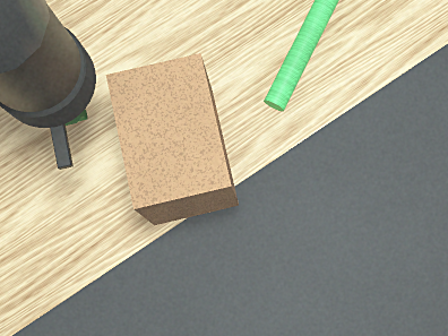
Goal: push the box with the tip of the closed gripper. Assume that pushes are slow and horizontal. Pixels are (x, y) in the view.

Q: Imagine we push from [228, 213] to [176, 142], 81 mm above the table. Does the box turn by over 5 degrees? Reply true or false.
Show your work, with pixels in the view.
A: In the view, it goes mostly up.
The center of mass is at [176, 143]. Projected to the push's height, it's at [169, 131].
The push's line passes through the center of mass.
Pushing up, through the center of mass, slides it with almost no turn.
Answer: false
